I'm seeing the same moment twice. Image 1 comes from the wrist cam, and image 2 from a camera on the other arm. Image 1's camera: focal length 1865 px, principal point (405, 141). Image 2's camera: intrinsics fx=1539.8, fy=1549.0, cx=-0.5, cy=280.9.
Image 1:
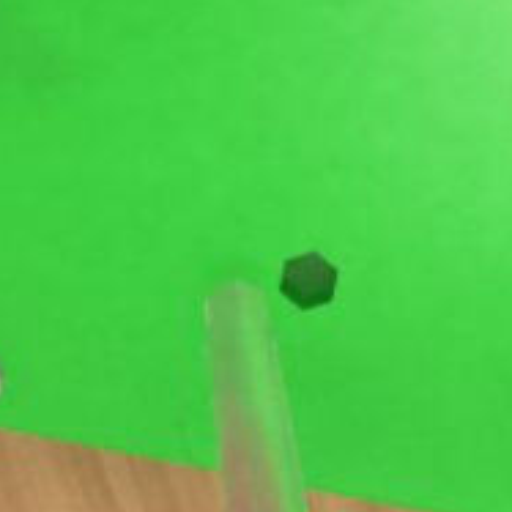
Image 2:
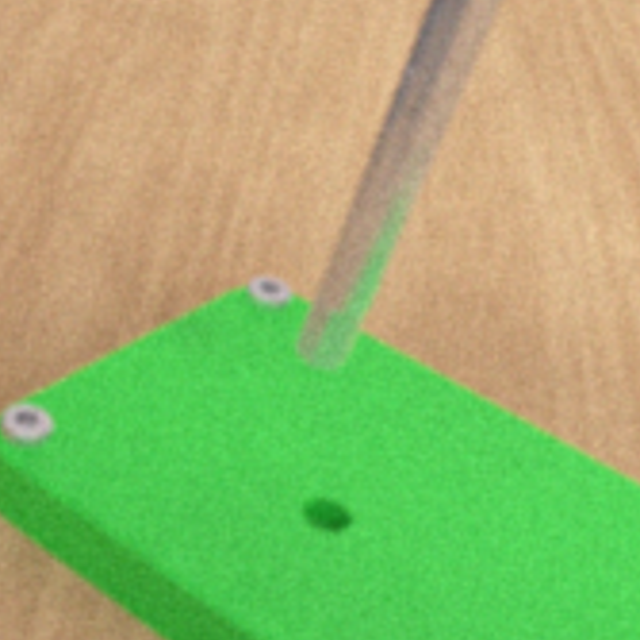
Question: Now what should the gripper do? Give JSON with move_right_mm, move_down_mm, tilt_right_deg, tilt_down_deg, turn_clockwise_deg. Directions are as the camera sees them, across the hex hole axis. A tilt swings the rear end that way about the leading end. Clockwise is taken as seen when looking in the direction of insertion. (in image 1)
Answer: {"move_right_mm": 6.3, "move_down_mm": 1.6, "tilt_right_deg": -8, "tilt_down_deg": -9, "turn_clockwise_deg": 11}
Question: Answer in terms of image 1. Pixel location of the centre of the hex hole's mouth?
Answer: (308, 280)
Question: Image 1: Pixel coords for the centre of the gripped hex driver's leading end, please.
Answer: (235, 306)
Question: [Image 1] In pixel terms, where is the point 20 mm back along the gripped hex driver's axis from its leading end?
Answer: (247, 390)
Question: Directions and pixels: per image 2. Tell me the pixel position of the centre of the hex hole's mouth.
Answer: (326, 514)
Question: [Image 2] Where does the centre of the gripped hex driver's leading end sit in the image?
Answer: (320, 354)
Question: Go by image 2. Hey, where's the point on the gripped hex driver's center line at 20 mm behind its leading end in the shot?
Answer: (371, 229)
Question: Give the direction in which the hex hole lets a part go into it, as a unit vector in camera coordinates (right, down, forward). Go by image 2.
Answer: [-0.11, 0.84, 0.53]
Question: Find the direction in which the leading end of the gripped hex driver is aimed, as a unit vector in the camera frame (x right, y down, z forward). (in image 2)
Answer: [-0.14, 0.71, 0.69]
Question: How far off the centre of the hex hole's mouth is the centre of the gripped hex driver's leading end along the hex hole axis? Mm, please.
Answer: 20.1 mm
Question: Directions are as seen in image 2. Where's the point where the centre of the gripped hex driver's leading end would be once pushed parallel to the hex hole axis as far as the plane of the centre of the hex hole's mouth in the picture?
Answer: (285, 486)
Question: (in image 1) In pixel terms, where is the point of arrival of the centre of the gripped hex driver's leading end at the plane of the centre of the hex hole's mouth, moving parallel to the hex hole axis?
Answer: (251, 266)
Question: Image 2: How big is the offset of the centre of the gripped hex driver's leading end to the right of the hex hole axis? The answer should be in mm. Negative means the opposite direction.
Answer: -5.7
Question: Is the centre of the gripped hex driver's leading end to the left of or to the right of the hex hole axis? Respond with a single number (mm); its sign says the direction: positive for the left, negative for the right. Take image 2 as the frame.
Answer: 5.7
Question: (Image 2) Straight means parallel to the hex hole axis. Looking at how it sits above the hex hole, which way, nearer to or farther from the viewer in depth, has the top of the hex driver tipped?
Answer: Toward the viewer
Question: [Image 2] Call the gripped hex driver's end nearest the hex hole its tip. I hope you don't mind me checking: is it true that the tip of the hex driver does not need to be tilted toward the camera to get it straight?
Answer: No
